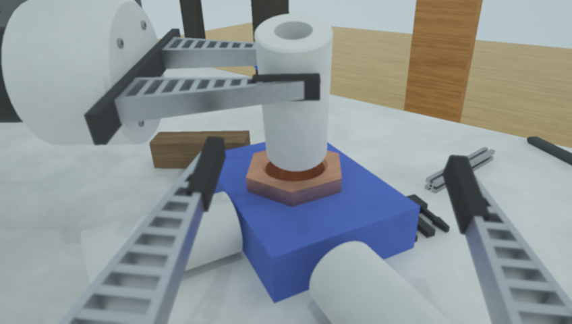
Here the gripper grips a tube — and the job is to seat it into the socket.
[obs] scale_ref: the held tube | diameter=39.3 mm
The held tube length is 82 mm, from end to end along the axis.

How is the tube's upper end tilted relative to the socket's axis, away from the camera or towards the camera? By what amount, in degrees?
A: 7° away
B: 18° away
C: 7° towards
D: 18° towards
D
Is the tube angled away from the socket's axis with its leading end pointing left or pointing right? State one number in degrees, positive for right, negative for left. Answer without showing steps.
0
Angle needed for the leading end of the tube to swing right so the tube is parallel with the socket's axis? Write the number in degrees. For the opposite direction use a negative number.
0
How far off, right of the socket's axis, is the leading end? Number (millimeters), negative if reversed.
1.4
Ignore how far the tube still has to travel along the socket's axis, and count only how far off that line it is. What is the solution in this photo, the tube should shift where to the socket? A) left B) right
A
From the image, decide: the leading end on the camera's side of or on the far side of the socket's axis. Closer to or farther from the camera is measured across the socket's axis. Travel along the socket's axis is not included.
Camera's side
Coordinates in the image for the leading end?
(296, 149)
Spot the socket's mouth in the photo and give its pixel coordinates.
(294, 164)
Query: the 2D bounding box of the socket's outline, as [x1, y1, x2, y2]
[265, 151, 324, 179]
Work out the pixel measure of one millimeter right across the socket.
1.5
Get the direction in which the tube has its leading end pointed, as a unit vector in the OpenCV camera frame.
[0.04, 0.70, 0.72]
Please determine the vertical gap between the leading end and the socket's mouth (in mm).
13.5
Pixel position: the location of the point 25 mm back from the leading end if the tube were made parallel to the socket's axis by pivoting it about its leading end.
(295, 112)
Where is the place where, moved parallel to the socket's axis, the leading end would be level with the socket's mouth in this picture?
(296, 167)
